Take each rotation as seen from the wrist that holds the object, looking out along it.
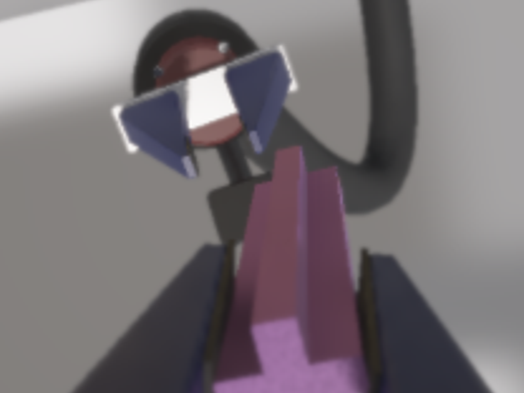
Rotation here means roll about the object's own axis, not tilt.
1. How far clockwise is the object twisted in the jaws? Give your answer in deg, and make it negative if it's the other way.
-16
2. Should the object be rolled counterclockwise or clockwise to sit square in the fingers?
Clockwise
